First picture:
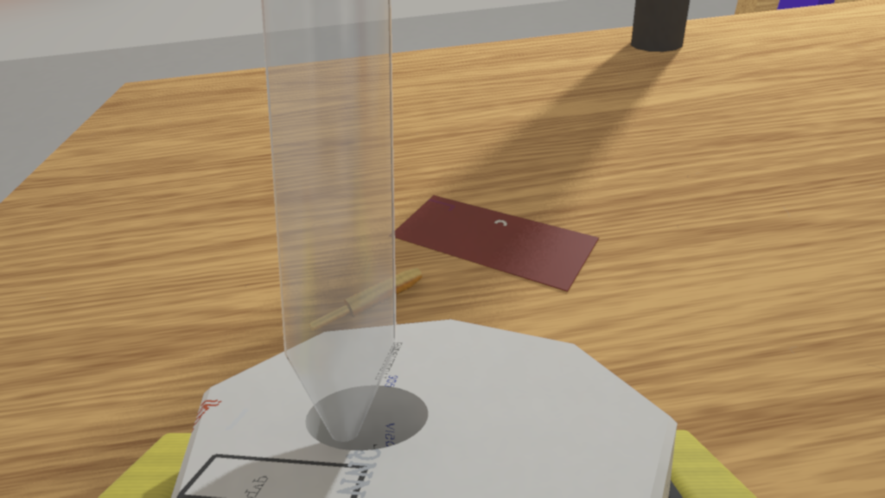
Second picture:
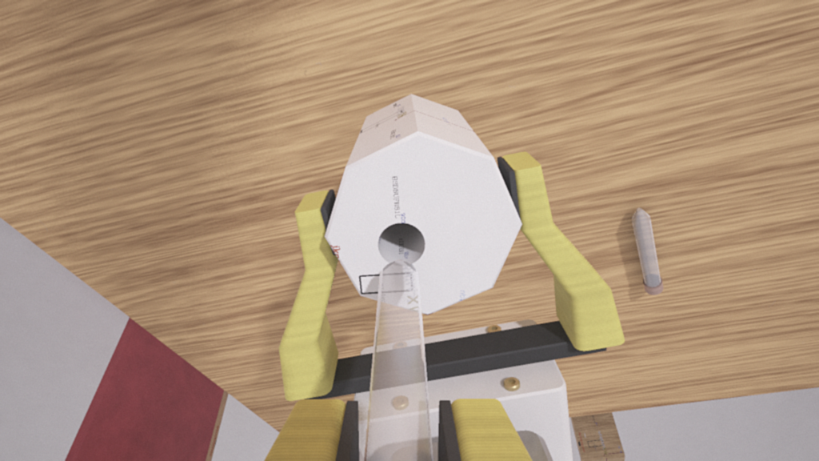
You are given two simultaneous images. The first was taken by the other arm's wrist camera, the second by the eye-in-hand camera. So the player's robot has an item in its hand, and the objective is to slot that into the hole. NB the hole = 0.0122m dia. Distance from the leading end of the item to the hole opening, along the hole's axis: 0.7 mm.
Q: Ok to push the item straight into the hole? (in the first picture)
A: Not yet. Shift the item 2.2 mm right and 4.4 mm away from the camera. Then push it straight in.
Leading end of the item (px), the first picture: [345, 434]
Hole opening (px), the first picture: [367, 414]
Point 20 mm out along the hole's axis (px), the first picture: [362, 218]
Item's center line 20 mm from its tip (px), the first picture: [336, 218]
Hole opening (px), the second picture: [401, 244]
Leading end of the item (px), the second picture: [399, 263]
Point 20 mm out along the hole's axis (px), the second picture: [401, 281]
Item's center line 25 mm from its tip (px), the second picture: [399, 315]
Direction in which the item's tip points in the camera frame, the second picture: [-0.02, -0.38, 0.93]
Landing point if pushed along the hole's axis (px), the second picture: [399, 261]
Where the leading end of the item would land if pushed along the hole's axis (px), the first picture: [345, 441]
